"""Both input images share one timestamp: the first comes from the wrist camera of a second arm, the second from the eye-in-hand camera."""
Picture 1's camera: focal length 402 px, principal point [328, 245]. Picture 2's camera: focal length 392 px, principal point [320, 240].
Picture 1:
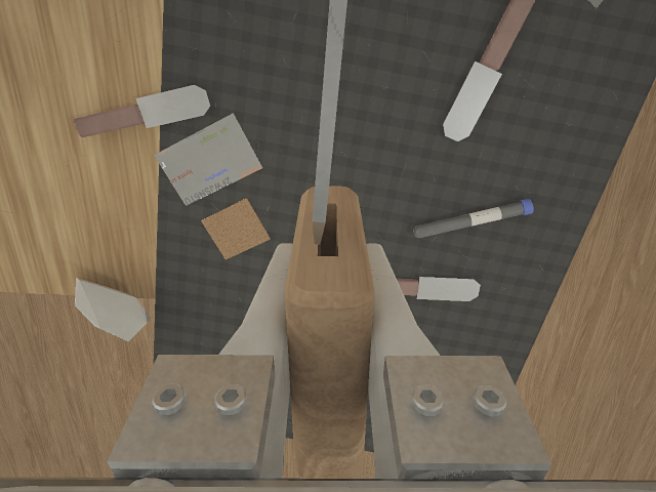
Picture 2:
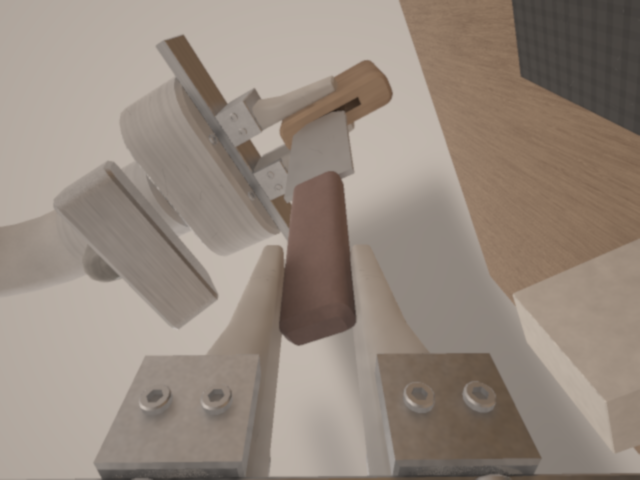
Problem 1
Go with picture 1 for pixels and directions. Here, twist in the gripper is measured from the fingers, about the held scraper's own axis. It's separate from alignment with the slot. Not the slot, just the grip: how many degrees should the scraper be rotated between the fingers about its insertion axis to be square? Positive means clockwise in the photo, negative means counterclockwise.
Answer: 27°

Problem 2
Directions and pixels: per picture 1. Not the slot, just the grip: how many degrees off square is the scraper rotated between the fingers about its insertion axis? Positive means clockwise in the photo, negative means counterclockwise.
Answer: -27°

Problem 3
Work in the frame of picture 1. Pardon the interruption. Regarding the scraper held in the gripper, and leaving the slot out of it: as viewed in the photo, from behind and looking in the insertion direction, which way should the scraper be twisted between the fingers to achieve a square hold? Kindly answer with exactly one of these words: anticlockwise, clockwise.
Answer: clockwise

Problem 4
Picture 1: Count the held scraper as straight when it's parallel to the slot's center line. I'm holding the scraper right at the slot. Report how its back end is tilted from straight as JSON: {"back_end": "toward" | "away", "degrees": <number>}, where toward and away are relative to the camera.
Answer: {"back_end": "toward", "degrees": 4}

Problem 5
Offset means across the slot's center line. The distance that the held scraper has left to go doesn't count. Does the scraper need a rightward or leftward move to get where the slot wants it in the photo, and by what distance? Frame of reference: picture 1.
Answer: Rightward, 1.9 mm

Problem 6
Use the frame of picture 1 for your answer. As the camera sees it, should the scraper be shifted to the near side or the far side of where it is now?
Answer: the far side

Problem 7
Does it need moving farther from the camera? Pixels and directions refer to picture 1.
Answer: Yes.

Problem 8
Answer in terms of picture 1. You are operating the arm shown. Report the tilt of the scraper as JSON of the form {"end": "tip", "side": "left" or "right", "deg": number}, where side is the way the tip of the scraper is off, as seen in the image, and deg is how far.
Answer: {"end": "tip", "side": "left", "deg": 5}

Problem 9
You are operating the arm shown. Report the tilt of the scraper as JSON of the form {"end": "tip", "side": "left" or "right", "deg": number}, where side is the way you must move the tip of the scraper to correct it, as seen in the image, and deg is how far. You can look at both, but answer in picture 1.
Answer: {"end": "tip", "side": "right", "deg": 5}
